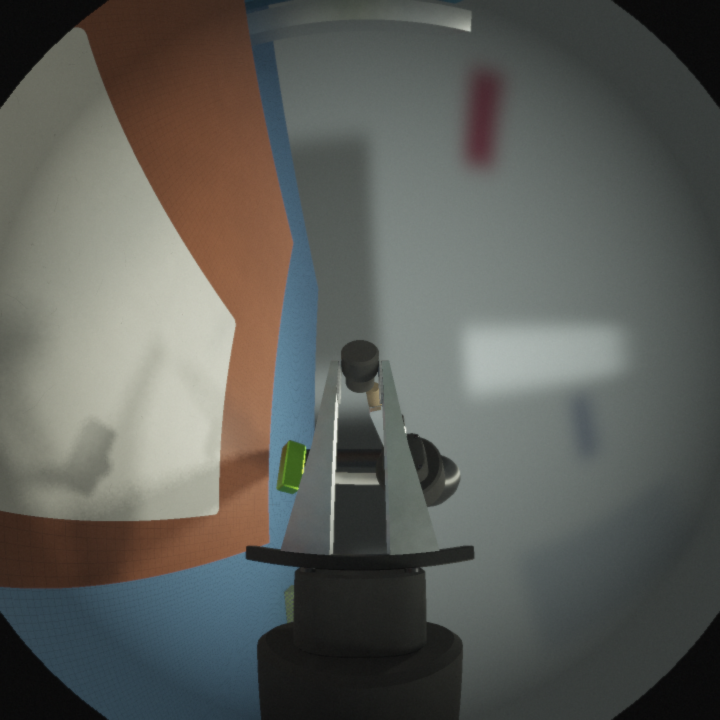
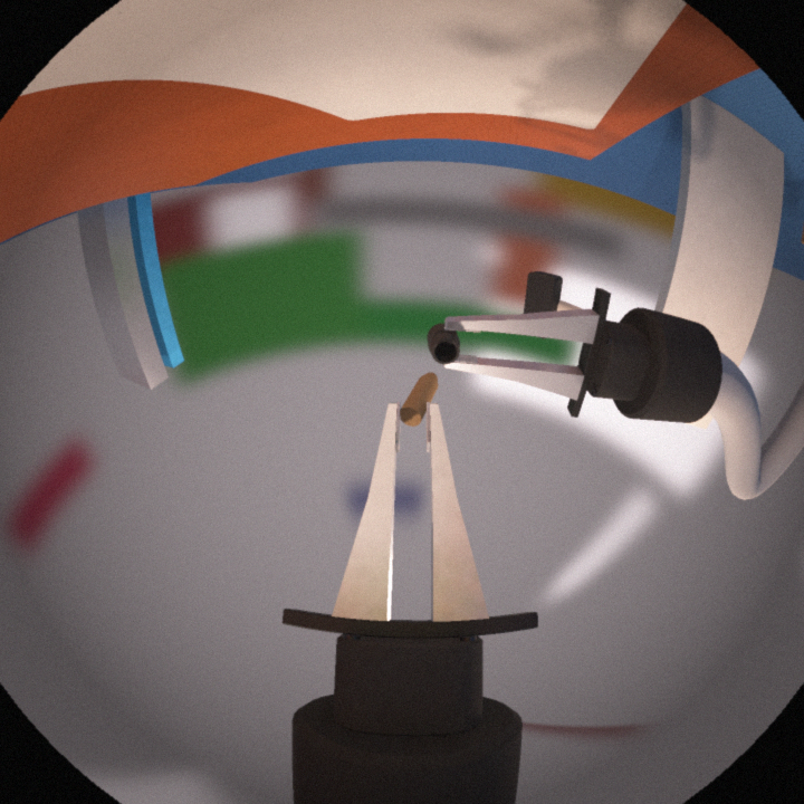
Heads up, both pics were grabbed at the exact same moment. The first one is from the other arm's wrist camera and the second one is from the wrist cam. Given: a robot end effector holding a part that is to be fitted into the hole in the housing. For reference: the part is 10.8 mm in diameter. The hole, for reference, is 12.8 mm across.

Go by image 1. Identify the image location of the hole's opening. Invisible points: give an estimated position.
[359, 382]
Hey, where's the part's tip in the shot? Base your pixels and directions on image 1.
[373, 386]
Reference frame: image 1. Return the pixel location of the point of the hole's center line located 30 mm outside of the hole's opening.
[359, 412]
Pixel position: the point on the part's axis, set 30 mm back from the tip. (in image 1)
[375, 401]
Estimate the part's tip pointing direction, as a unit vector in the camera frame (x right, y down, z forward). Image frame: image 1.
[-0.08, -0.44, -0.90]
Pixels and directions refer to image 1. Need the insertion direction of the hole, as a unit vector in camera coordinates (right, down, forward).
[0.00, -0.71, -0.70]
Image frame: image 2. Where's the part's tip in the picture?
[431, 377]
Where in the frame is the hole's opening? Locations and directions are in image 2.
[445, 352]
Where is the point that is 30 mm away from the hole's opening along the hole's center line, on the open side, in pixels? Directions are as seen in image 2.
[451, 377]
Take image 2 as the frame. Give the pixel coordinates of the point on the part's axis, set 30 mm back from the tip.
[412, 411]
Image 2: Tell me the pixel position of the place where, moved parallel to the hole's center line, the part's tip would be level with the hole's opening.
[430, 365]
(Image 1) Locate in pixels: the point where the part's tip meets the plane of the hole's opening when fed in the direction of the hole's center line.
[374, 371]
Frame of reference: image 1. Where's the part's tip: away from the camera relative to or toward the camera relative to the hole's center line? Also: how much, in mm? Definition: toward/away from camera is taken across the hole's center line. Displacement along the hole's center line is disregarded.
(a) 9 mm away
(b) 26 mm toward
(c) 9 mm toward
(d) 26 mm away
a
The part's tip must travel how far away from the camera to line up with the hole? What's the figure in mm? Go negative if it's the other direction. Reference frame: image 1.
-9
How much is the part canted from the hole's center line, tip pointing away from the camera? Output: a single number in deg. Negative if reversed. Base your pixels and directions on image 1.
-19
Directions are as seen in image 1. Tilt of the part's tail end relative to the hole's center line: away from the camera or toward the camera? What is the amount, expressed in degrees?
away, 19 deg
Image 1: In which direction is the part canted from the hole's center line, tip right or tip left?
left
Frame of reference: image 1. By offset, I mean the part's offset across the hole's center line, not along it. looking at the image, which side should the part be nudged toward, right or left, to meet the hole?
left
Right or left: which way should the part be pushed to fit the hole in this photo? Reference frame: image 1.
It should be pushed to the left.
